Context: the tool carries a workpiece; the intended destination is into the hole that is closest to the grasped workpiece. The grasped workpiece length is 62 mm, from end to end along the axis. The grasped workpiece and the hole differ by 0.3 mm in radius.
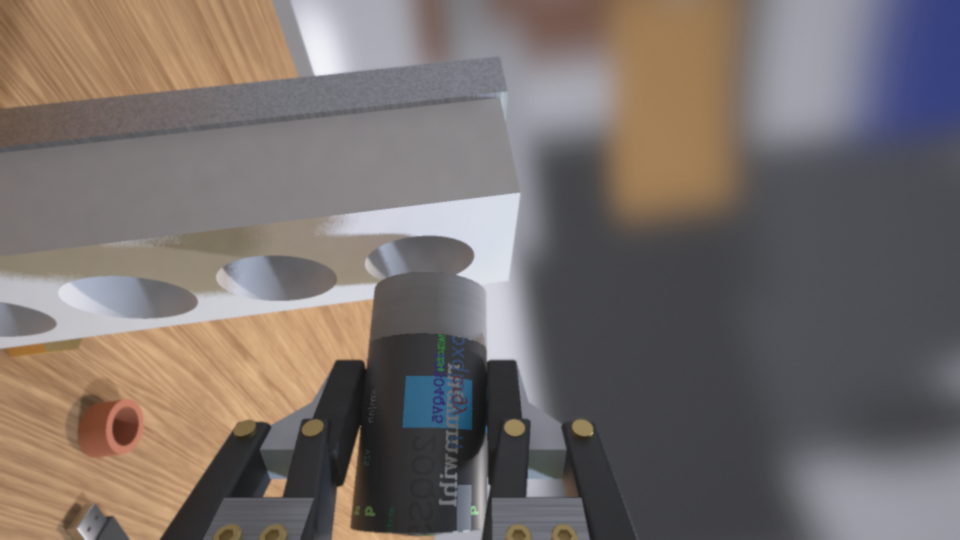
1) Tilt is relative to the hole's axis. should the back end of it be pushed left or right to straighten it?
right
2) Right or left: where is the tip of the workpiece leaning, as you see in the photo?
right
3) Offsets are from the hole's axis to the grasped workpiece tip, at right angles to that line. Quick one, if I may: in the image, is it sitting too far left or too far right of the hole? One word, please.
right
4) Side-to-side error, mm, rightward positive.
2.1 mm
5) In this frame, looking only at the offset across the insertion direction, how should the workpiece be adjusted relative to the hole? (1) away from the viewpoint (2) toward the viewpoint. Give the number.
1
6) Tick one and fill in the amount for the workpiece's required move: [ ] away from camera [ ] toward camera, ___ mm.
Away from camera, 1.6 mm
